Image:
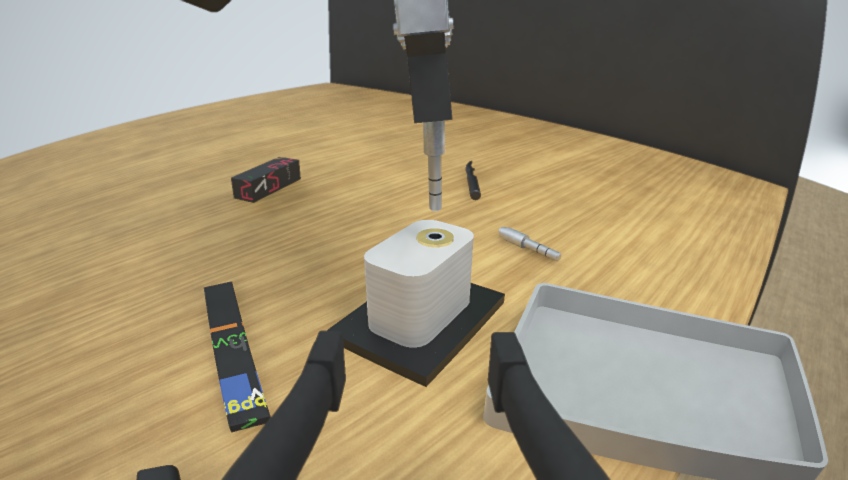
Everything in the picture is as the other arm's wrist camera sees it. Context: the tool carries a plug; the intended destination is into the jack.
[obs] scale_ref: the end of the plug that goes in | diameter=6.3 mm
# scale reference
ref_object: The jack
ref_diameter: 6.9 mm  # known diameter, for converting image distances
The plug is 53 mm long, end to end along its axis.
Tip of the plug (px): [435, 209]
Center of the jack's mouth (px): [435, 236]
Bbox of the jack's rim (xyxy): [428, 233, 442, 239]
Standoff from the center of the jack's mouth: 14.7 mm
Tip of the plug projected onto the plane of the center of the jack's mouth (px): [435, 236]
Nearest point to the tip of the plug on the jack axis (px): [435, 209]
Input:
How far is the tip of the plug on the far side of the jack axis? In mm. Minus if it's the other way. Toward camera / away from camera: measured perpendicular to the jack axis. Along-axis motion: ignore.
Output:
0.2
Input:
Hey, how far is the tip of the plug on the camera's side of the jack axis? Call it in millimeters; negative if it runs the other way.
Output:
-0.2
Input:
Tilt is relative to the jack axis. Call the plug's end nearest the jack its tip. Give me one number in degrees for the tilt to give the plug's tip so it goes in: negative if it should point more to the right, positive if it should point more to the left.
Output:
+2°
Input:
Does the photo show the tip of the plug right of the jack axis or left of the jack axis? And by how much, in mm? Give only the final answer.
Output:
0.0 mm
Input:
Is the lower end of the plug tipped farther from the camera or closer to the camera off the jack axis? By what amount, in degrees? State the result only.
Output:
5 degrees farther
